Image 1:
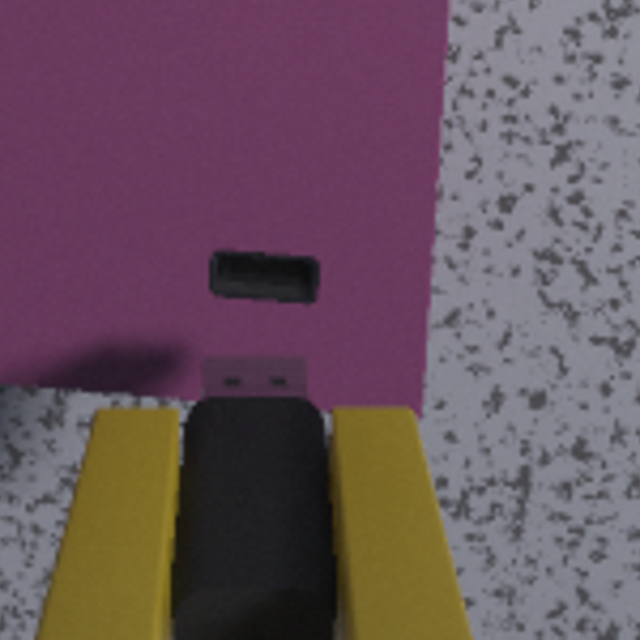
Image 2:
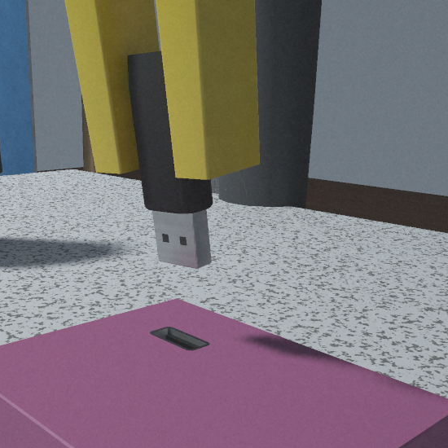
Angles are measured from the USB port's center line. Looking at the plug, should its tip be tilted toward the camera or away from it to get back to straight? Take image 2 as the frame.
toward

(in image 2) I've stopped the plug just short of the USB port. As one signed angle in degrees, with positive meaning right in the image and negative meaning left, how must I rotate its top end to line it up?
7.6°

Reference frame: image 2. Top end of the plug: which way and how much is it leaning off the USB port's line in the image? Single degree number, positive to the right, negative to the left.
-7.6°

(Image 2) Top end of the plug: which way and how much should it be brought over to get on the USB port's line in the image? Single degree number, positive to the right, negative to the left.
7.6°

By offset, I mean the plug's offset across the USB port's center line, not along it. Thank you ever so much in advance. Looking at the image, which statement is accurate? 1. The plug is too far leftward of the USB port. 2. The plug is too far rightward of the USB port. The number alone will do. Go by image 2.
2

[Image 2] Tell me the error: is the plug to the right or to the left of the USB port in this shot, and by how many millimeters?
To the right, 1 millimeter
